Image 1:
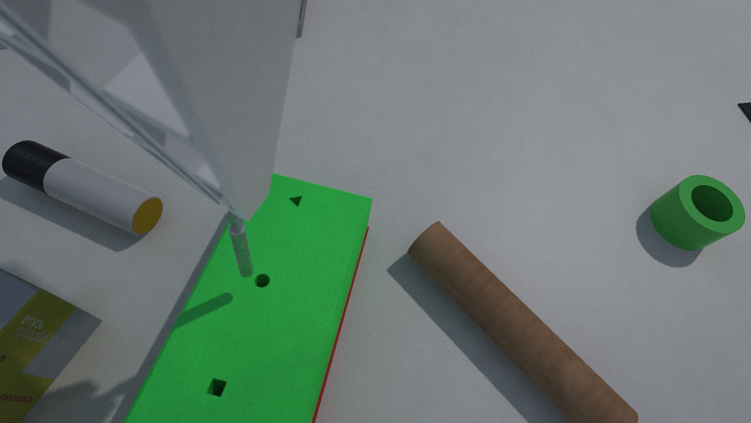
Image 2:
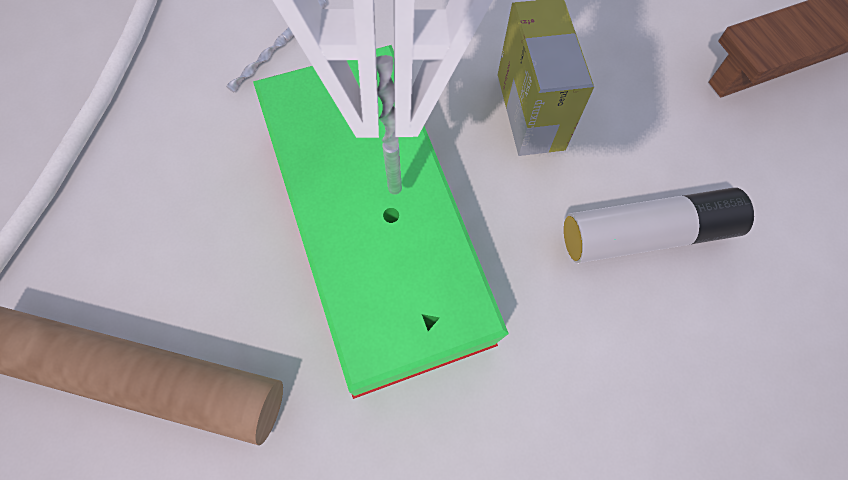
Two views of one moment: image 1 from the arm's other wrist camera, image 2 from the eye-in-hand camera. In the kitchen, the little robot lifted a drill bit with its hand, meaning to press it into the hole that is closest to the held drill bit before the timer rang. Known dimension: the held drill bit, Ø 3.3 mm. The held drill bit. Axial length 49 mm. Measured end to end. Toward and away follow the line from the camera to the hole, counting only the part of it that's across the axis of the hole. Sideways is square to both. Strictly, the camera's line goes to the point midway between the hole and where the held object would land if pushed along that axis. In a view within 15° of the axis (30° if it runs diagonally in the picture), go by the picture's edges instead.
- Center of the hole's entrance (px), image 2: (391, 215)
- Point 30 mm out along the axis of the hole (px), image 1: (246, 222)
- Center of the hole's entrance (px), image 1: (262, 280)
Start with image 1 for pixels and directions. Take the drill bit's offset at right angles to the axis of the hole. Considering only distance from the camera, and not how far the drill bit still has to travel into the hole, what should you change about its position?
Move it farther from the camera
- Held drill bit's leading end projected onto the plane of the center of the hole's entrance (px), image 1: (251, 287)
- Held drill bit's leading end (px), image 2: (395, 188)
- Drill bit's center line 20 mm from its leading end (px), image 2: (391, 149)
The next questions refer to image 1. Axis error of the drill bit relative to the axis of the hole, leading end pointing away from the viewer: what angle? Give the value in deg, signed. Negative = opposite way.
+1.5
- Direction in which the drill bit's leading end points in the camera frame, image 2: [-0.01, 0.30, 0.95]
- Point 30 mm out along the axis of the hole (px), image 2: (390, 160)
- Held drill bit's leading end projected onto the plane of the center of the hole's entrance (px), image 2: (394, 204)
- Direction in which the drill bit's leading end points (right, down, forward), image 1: [-0.17, 0.55, 0.82]
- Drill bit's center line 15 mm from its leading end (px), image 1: (240, 243)
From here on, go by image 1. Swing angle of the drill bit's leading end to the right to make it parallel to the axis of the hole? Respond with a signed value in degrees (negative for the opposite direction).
+2.1
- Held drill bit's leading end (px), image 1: (246, 272)
